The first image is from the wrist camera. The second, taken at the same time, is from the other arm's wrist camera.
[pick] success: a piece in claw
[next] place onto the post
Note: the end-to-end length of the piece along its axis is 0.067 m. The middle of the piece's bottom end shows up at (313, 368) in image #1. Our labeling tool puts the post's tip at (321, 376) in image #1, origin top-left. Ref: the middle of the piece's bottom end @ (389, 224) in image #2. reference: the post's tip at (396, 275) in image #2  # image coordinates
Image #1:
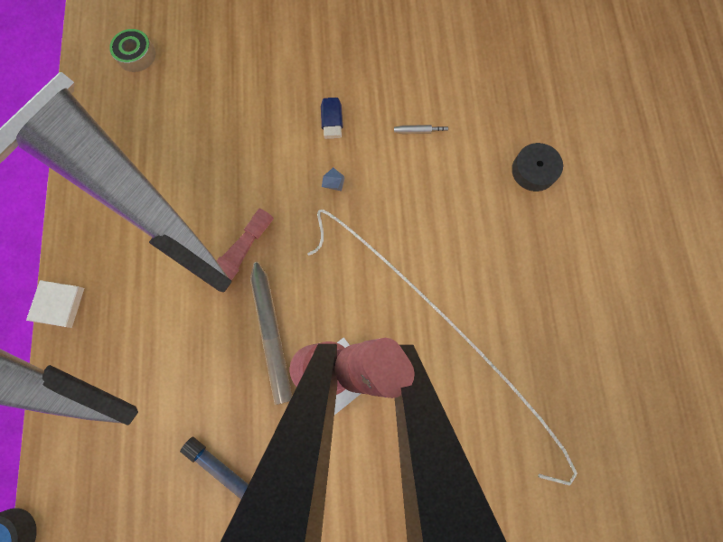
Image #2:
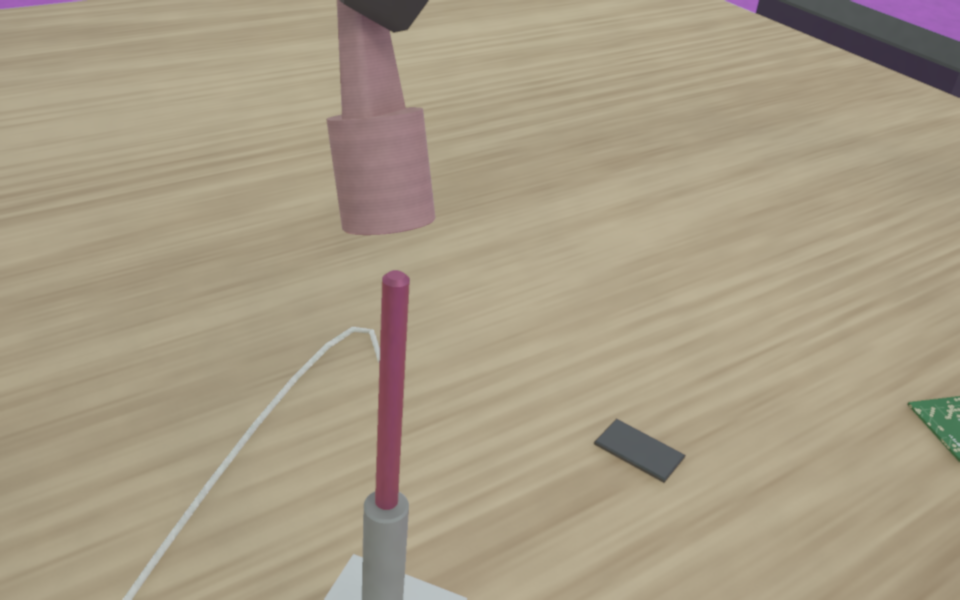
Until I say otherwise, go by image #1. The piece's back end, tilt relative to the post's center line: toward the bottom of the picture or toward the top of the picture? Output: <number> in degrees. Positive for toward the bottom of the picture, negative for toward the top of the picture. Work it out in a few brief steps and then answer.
Leading end at (313, 368)
50 mm back along its center line: (361, 367)
If it were straight, that would be at (290, 366)
The difference has a component of 1.6 px toward the bottom of the picture
At about 3.97 px/mm, that's 1.6 / 3.97 = 0.4 mm
Its back end leans asin(0.4 / 50) = 0° that way
So: 0
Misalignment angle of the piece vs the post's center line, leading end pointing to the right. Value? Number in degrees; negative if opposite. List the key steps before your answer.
Leading end at (313, 368)
50 mm back along its center line: (361, 367)
If it were straight, that would be at (290, 366)
The difference has a component of 70.7 px to the right
At about 3.88 px/mm, that's 70.7 / 3.88 = 18.2 mm
Its back end leans asin(18.2 / 50) = 21° that way, so its leading end points to the left
So: -21
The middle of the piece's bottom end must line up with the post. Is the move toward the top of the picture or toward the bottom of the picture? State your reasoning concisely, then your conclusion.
Leading end at (313, 368), post at (321, 376)
Gap along the axis ≈ 13.2 mm
Pushed straight on, it lands at (316, 369)
Its miss has a component of 7.4 px toward the top of the picture
Scale that way ≈ 2.61 px/mm
Offset = 7.4 / 2.61 = 2.8 mm
So: Down
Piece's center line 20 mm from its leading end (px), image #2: (375, 115)
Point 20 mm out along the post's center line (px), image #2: (399, 184)
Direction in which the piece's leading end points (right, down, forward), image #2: [0.10, 0.95, 0.28]
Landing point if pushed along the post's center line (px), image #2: (387, 283)
